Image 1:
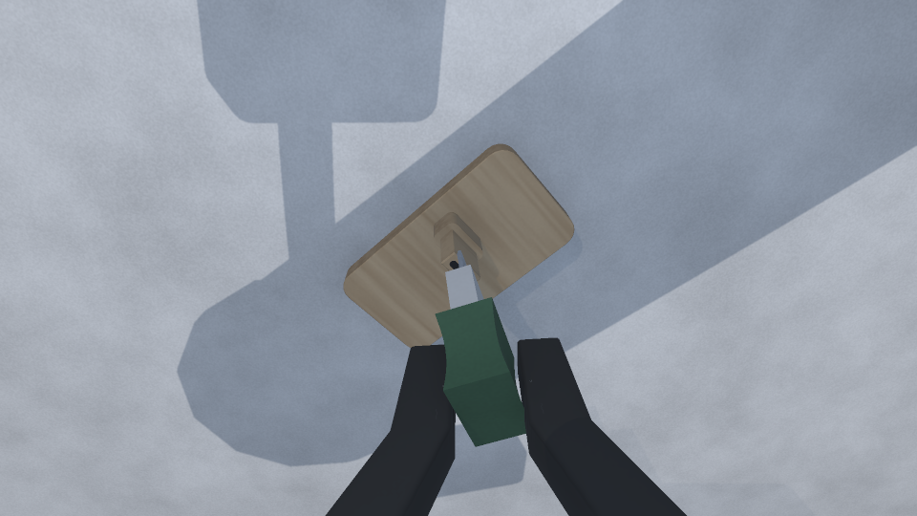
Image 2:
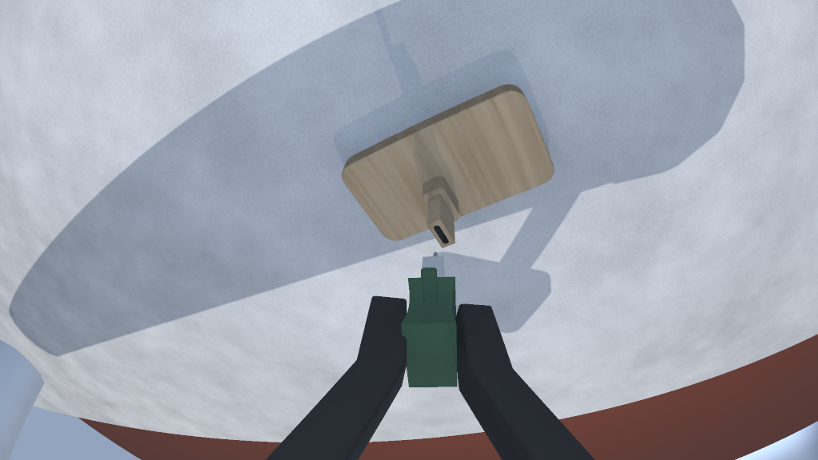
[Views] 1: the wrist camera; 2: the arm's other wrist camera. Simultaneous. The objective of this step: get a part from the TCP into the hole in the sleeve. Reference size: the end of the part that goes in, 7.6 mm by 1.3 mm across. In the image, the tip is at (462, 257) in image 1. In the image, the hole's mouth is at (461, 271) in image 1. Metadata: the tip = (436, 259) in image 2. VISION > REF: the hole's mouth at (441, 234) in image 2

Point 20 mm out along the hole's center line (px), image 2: (441, 278)

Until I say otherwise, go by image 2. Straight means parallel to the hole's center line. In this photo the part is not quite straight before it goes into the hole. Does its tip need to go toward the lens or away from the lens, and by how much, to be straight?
Toward the lens, 12°

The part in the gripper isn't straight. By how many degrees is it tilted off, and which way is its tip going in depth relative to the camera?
12°, tip away from the camera
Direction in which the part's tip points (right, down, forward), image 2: [0.08, -0.45, 0.89]
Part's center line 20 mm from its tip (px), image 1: (472, 313)
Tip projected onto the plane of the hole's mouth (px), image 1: (461, 249)
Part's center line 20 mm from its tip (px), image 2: (434, 294)
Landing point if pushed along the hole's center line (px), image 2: (436, 249)

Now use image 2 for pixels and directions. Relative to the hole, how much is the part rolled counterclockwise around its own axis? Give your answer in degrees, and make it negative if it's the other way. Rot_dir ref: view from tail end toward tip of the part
-23

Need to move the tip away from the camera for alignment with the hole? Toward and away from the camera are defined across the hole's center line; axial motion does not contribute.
No

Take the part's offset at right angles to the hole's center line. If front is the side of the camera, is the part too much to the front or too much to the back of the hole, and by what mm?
Too much to the back, 6.5 mm.
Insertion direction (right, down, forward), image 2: [0.06, -0.63, 0.77]

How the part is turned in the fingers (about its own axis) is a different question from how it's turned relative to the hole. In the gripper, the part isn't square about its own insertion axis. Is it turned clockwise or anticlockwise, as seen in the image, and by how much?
anticlockwise, 12°
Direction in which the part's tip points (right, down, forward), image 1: [-0.11, -0.64, 0.76]

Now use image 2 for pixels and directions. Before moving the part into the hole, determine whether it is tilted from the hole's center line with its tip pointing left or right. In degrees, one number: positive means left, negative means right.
-1

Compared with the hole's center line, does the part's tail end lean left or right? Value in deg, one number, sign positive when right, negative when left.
-1
